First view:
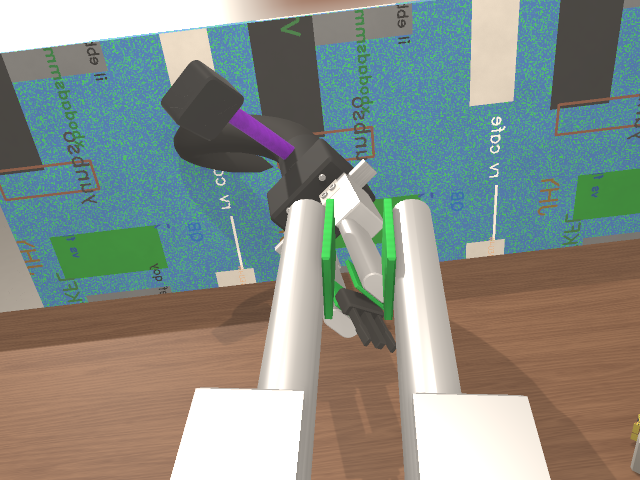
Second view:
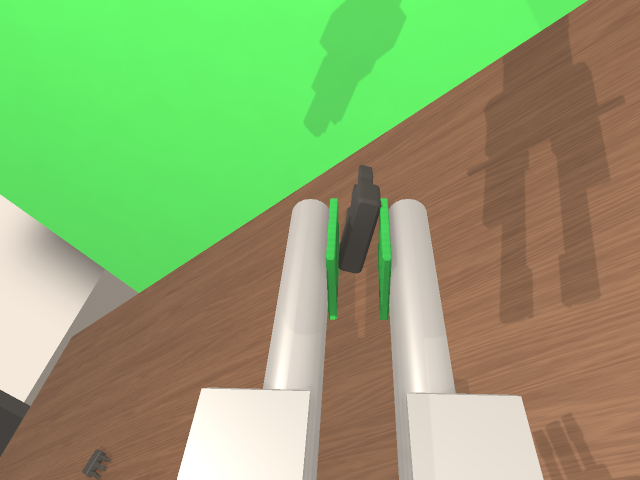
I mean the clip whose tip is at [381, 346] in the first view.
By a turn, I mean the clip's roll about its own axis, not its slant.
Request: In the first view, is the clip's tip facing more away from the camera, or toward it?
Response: toward
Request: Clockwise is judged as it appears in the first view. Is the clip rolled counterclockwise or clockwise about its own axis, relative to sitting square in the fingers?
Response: counterclockwise
